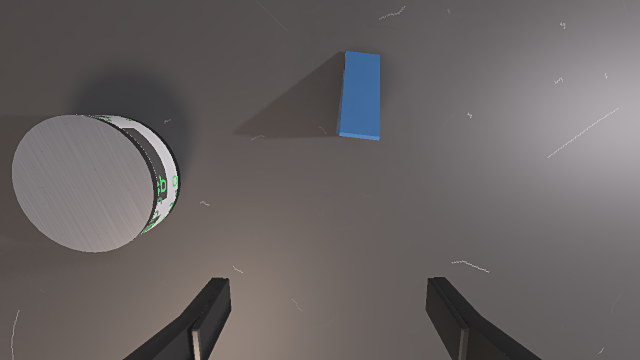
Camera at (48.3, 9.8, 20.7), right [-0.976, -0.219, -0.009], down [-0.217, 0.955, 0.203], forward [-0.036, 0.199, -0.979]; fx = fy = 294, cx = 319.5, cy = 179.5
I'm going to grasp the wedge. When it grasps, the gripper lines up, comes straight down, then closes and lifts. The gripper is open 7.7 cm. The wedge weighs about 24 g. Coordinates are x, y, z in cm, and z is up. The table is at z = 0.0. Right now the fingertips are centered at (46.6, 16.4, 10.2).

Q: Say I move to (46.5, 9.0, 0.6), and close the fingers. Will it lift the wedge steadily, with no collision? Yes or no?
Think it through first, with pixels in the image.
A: Open fingertips: (294, 113) and (410, 112)
Their height above the table: 0.6 cm
Way in: clear.
The fingers overlap it by 3.3 cm from their tips.
Width at the pads: 2.3 cm
Once gripped, the pads press on it head-on.
Weight: about 24 g
Center of mass: (358, 105), 0.5 cm horizontally from the middle of where it's gripped
The pads can hold that.
Answer: Yes
